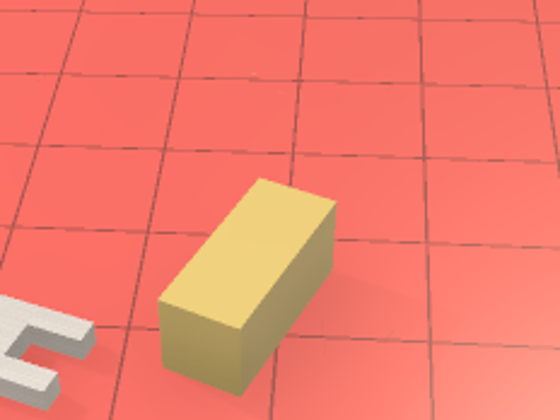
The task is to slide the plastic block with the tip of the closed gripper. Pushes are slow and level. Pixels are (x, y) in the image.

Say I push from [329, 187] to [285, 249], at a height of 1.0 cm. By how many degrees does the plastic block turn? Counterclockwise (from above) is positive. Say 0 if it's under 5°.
0
